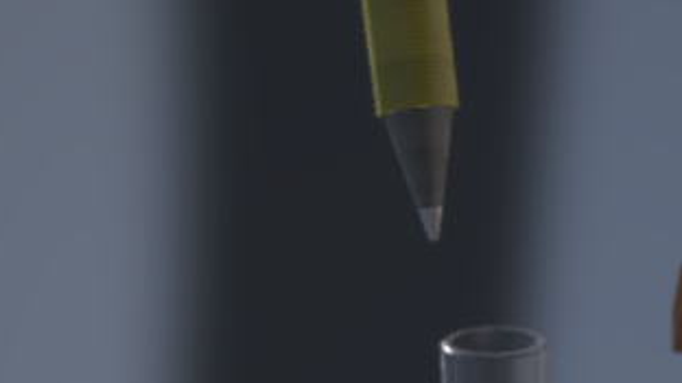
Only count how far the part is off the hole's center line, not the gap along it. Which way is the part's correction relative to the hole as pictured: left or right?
Right
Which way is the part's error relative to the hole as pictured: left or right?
Left
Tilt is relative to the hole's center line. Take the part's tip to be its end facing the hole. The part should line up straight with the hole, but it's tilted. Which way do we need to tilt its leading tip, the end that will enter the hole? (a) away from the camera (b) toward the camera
a
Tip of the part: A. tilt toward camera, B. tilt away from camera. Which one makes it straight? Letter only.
B
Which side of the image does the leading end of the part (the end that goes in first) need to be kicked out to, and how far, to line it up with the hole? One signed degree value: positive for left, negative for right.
5°
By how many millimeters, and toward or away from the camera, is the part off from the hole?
8 mm away from the camera.
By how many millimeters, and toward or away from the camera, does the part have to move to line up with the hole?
8 mm toward the camera.
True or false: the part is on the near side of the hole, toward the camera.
False
